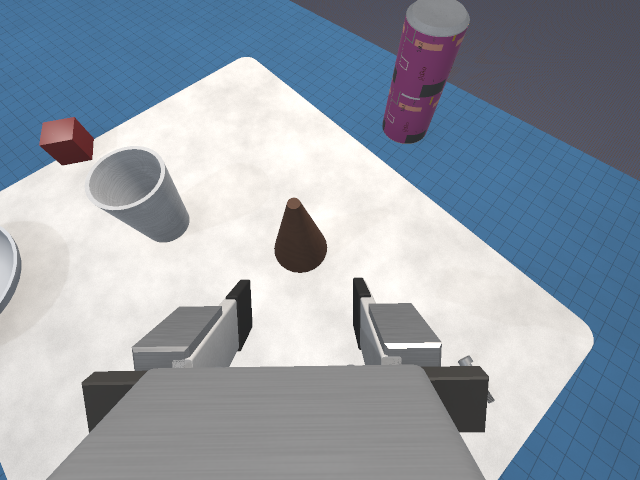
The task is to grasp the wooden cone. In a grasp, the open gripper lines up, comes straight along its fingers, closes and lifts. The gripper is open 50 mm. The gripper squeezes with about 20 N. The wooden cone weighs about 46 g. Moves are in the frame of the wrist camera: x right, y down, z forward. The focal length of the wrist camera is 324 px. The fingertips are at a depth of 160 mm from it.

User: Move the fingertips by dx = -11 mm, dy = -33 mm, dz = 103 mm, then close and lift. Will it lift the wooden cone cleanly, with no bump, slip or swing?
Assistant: No

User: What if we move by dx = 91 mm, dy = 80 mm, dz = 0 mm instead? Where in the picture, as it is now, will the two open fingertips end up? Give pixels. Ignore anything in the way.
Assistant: (436, 464) and (537, 463)

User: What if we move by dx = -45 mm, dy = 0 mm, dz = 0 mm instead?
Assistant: (161, 303) and (262, 301)

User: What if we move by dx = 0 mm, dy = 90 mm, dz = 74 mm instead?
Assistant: (273, 407) and (342, 406)

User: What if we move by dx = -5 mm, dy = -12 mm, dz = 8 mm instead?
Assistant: (245, 278) and (341, 276)

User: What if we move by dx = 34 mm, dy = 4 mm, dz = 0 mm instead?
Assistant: (320, 311) and (421, 309)

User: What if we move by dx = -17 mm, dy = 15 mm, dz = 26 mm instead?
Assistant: (231, 320) and (318, 319)

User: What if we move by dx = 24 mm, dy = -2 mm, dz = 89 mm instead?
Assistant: (307, 278) and (372, 277)
